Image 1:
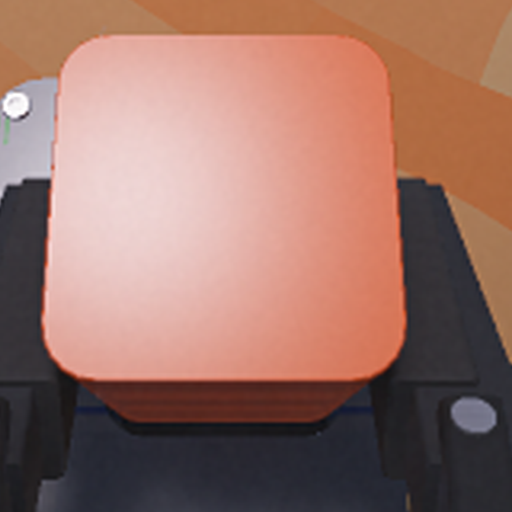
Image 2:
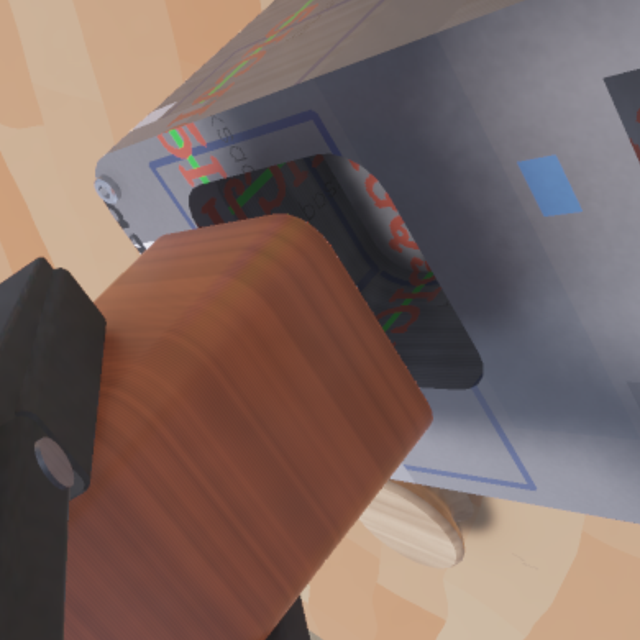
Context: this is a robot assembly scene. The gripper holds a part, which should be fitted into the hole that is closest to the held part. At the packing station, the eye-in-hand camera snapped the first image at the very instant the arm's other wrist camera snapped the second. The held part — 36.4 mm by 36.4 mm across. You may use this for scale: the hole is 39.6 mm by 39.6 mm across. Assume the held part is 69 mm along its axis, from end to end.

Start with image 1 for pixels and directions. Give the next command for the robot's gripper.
It's lined up and straight, so push it straight in.
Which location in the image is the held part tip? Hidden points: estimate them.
[223, 300]
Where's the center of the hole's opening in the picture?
[223, 309]
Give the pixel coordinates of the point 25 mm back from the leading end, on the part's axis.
[223, 272]
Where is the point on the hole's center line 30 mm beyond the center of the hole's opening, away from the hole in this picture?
[223, 278]
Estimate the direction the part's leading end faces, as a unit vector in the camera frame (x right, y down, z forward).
[0.00, 0.42, 0.91]
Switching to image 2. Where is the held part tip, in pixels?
[286, 328]
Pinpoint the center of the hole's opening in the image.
[325, 284]
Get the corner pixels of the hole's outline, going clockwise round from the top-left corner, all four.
[173, 191], [358, 143], [501, 392], [302, 380]
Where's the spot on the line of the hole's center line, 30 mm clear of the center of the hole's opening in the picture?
[193, 431]
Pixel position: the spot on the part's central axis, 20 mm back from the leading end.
[196, 428]
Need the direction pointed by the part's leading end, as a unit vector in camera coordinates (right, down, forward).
[0.65, -0.69, 0.33]
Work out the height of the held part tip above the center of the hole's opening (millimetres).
9.4
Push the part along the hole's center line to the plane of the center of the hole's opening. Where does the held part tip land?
[325, 284]
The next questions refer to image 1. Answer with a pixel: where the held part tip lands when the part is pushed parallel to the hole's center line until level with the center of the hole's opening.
[223, 309]
